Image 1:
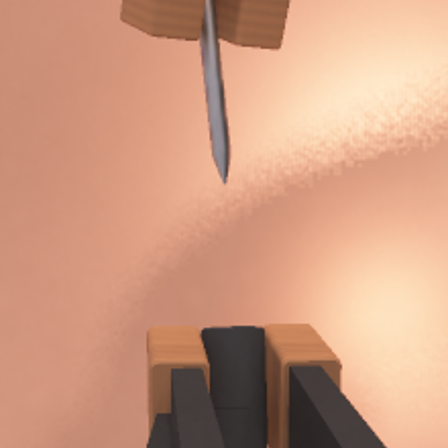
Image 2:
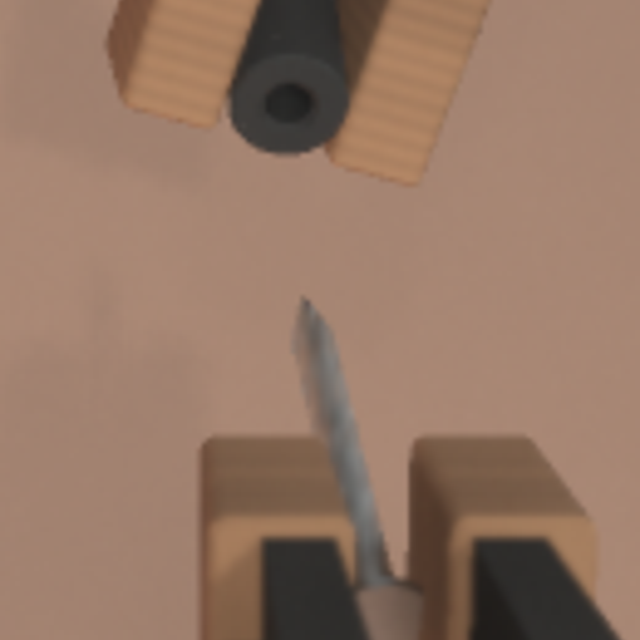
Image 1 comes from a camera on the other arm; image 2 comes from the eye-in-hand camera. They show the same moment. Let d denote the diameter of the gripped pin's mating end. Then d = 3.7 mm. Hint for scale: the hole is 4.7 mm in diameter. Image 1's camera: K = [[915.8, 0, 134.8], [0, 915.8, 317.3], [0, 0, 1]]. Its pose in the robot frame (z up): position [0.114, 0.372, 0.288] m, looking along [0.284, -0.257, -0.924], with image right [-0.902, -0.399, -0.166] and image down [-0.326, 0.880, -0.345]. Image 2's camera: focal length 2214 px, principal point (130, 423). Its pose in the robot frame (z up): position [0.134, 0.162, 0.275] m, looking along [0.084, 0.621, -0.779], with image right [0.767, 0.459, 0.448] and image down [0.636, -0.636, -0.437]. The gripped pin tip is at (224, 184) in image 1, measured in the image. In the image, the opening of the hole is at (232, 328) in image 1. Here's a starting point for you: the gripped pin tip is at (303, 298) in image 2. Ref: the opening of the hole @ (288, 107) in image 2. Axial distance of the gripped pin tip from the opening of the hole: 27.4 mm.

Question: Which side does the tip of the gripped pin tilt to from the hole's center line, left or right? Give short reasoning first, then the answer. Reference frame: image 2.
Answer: Tip at (303, 298)
30 mm back along its center line: (359, 535)
If it were straight, that would be at (324, 538)
The difference has a component of 35.2 px right
At about 12.73 px/mm, that's 35.2 / 12.73 = 2.8 mm
Its tail end leans asin(2.8 / 30) = 5° that way, so its tip points left
Final answer: left
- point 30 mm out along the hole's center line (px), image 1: (228, 168)
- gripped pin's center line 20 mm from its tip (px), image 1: (213, 80)
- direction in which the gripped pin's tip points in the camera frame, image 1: [0.10, 0.99, -0.03]
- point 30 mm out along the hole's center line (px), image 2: (306, 302)
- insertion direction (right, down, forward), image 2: [0.00, -0.67, 0.74]
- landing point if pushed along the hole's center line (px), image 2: (287, 122)
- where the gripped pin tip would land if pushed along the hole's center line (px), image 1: (228, 328)
